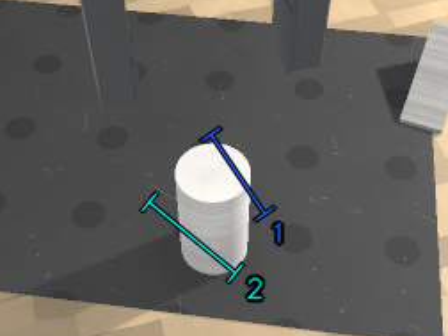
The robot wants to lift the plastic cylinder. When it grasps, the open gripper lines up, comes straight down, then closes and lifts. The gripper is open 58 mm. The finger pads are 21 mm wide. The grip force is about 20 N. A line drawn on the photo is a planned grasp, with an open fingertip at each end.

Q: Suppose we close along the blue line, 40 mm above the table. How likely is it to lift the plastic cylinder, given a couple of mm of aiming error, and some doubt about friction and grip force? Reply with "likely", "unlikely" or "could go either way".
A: unlikely
